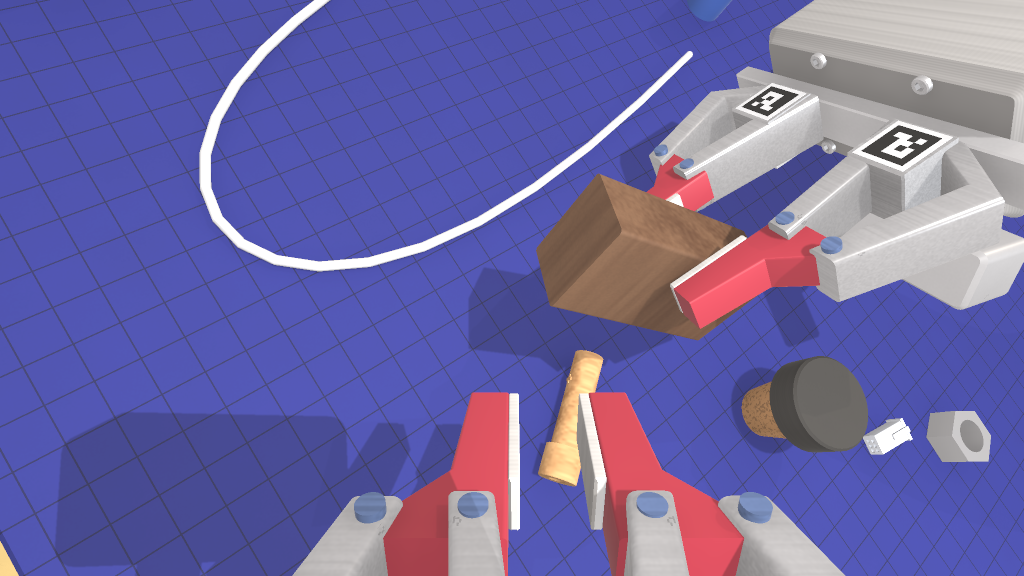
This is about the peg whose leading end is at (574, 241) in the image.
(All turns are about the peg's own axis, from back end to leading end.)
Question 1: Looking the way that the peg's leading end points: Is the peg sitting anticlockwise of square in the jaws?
Yes

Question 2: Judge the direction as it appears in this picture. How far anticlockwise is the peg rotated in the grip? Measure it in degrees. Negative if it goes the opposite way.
-21

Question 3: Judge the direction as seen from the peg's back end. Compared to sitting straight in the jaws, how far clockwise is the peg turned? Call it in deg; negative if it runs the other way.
-21
